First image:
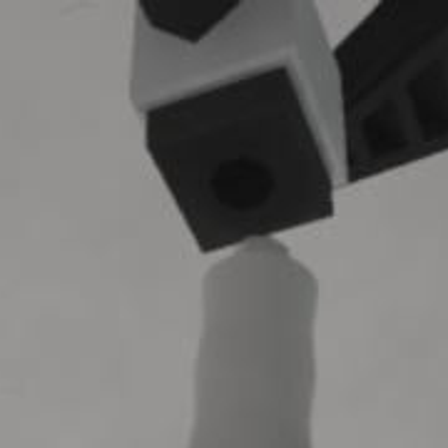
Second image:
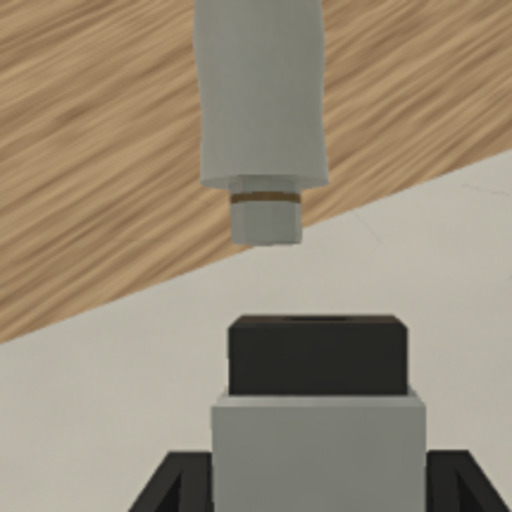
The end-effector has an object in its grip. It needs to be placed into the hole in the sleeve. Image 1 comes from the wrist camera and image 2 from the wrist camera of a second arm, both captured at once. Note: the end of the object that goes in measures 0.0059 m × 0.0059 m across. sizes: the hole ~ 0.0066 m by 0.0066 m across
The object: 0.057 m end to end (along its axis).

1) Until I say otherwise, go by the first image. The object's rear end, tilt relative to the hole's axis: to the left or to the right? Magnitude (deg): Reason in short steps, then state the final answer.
Tip at (262, 256)
20 mm back along its center line: (253, 402)
If it were straight, that would be at (264, 396)
The difference has a component of 11.1 px to the left
At about 10.15 px/mm, that's 11.1 / 10.15 = 1.1 mm
Its rear end leans asin(1.1 / 20) = 3° that way, so its tip points to the right
Final answer: 3 degrees left
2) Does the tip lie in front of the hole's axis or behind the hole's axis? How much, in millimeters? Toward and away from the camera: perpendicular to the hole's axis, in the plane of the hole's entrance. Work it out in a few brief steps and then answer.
The first image: tip at (262, 256), hole at (242, 184)
The second image: tip at (267, 243), hole at (318, 318)
Let g be the gap along the axis, d the offset away from the first image's camera, and s the offset to the right in the first image
s ≈ 2.1 mm
In the first image it looks 7.3 mm out along the axis: 0.63 g + 0.78 d - 0.01 s = 7.3
In the second image it looks 6.6 mm out along the axis: 1.0 g + 0.02 d - 0.05 s = 6.6
Solving: g = 6.6 mm, d = 4.0 mm
Final answer: 4.0 mm behind
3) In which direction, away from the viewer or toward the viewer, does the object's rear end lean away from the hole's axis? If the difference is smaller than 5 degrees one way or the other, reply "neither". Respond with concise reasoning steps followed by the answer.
Tip at (262, 256)
20 mm back along its center line: (253, 402)
If it were straight, that would be at (264, 396)
The difference has a component of 5.8 px away from the viewer
At about 6.87 px/mm, that's 5.8 / 6.87 = 0.8 mm
Its rear end leans asin(0.8 / 20) = 2° that way, so its tip points toward the viewer
Final answer: neither
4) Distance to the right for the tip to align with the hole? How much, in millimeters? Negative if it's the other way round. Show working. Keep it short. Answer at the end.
Tip at (262, 256), hole at (242, 184)
Gap along the axis ≈ 6.6 mm
Pushed straight in, it lands at (261, 214)
Its miss has a component of 19.2 px to the right
Scale that way ≈ 9.23 px/mm
Offset = 19.2 / 9.23 = 2.1 mm
Final answer: -2.1
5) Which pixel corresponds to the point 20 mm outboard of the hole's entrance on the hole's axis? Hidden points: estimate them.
(242, 318)
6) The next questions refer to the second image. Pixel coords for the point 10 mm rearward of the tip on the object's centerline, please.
(262, 126)
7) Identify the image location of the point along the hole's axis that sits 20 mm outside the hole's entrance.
(315, 85)
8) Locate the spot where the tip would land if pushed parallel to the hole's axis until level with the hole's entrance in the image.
(268, 318)
